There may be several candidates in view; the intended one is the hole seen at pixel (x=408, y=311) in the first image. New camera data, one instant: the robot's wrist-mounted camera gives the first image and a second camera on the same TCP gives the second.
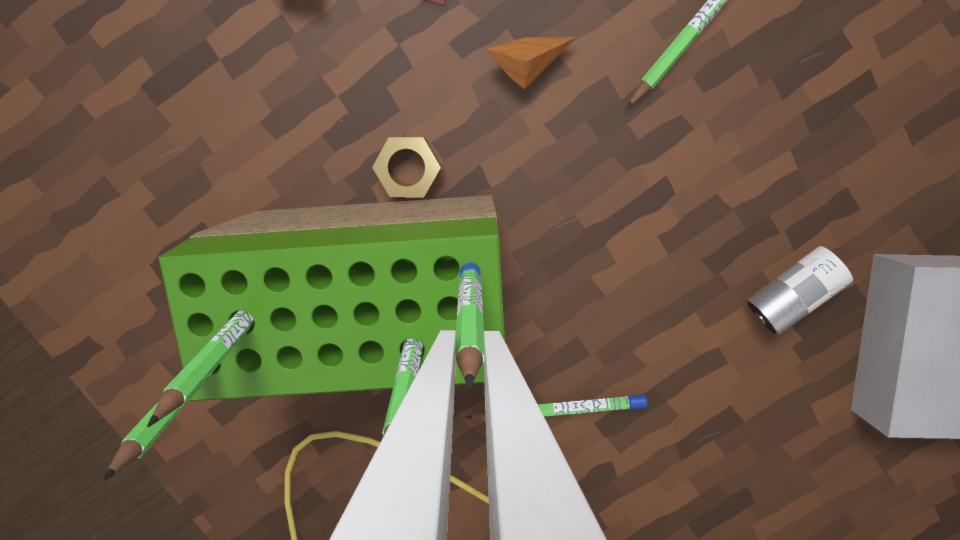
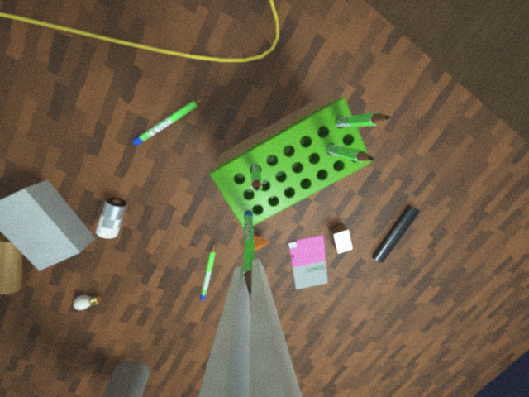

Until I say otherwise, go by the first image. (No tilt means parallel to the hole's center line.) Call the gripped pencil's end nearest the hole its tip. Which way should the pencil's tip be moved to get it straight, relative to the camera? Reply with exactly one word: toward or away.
toward

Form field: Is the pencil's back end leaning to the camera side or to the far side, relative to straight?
The back end leans 4° to the camera side.

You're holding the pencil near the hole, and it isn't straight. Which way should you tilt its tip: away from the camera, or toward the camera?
toward

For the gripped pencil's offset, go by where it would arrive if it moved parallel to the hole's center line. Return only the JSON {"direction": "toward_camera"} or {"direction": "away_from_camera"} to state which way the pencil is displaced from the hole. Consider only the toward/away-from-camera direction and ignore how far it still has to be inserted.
{"direction": "toward_camera"}

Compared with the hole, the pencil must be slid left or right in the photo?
Left

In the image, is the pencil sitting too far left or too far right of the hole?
Right

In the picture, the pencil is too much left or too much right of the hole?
Too much right
